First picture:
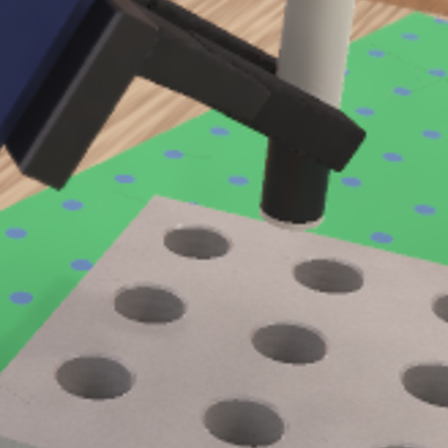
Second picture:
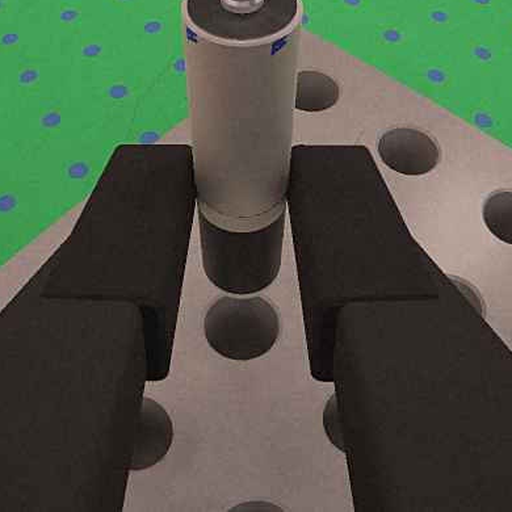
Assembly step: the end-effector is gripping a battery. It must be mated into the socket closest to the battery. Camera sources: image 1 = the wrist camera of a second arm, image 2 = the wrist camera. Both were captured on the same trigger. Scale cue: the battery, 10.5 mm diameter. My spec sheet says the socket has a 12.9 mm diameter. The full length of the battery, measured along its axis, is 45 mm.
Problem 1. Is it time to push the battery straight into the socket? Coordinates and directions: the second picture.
Not yet. Shift the battery 3 mm away from the camera. Then slide it straight in.
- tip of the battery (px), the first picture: [290, 216]
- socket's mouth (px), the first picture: [289, 341]
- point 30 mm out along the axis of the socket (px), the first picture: [310, 189]
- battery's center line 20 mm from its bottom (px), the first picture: [305, 107]
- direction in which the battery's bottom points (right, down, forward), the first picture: [-0.02, 0.90, 0.44]
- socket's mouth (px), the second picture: [241, 324]
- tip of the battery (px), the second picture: [241, 265]
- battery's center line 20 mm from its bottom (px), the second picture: [241, 175]
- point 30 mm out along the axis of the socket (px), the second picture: [240, 227]
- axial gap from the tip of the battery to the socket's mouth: 25 mm
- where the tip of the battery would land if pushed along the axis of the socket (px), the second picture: [242, 340]
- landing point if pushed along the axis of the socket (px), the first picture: [273, 343]
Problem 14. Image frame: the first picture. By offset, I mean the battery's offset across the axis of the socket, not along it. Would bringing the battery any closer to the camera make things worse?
Yes
